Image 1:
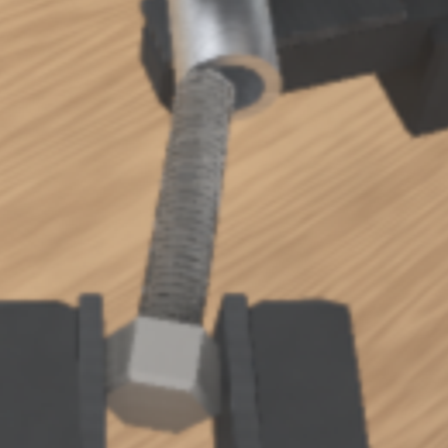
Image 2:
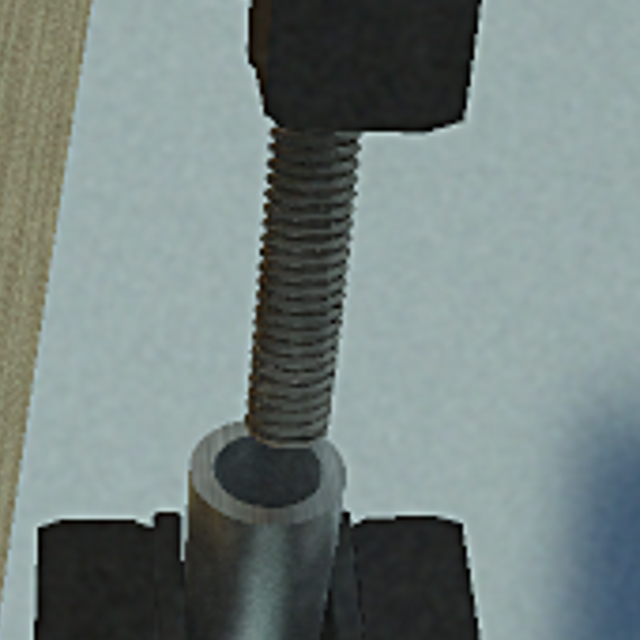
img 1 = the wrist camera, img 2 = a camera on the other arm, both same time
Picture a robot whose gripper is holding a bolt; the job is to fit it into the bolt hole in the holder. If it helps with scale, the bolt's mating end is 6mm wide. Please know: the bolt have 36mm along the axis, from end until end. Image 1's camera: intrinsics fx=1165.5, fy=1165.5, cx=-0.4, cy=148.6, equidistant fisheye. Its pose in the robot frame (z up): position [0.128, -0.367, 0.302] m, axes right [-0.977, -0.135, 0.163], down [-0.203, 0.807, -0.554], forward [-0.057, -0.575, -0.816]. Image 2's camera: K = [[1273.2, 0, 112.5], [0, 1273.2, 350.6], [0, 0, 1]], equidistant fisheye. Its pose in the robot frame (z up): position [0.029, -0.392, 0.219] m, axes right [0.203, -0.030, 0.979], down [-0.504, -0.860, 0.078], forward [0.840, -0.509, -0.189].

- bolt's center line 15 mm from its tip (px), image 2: (307, 225)
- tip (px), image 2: (286, 430)
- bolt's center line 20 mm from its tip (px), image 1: (181, 250)
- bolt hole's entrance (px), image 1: (229, 89)
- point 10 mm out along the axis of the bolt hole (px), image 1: (239, 167)

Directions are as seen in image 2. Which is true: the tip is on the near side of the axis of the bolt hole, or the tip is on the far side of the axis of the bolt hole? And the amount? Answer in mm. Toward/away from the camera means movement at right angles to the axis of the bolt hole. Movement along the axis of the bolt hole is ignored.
2.9 mm to the far side
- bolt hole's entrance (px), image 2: (268, 469)

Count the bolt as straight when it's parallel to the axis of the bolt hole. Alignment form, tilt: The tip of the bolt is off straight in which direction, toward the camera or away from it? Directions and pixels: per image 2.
The tip is off straight by 11° toward the camera.

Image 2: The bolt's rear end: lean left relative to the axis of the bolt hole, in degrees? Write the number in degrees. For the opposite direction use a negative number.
0
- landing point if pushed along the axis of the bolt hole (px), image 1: (204, 80)
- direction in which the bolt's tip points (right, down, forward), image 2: [-0.03, 0.90, 0.43]
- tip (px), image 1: (205, 89)
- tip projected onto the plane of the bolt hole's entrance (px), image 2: (284, 443)
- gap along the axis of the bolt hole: 1.2 mm
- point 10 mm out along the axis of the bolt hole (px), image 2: (280, 352)

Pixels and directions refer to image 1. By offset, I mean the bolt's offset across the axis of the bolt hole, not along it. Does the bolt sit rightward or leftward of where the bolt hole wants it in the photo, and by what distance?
Leftward, 2.4 mm
